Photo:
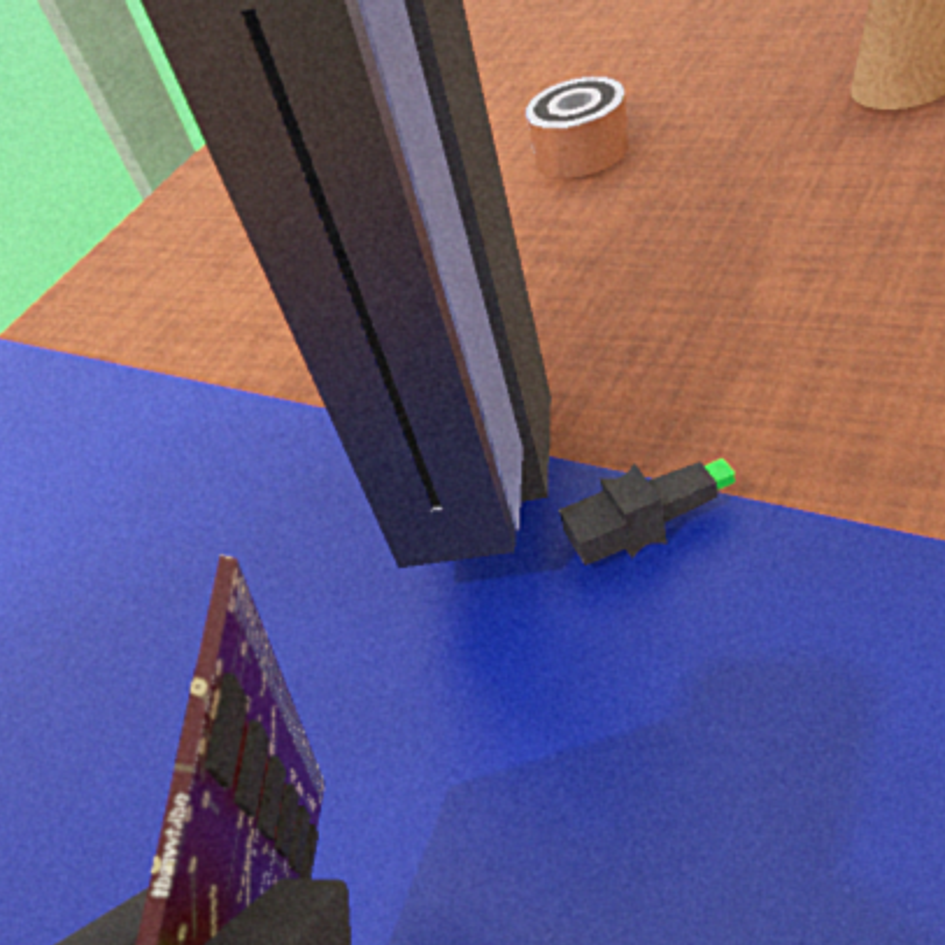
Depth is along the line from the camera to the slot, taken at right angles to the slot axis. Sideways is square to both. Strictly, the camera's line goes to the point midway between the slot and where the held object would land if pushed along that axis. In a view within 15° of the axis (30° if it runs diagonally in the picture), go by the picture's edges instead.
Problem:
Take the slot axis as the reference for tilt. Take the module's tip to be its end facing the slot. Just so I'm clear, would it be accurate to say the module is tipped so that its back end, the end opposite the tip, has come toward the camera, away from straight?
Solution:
No
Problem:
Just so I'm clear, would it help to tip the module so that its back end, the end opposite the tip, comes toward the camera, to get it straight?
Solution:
Yes
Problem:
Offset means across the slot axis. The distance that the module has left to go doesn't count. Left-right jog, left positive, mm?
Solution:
1 mm
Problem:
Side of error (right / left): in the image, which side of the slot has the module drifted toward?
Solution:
Right
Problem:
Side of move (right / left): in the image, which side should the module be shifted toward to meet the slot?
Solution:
Left
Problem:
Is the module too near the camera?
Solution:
No
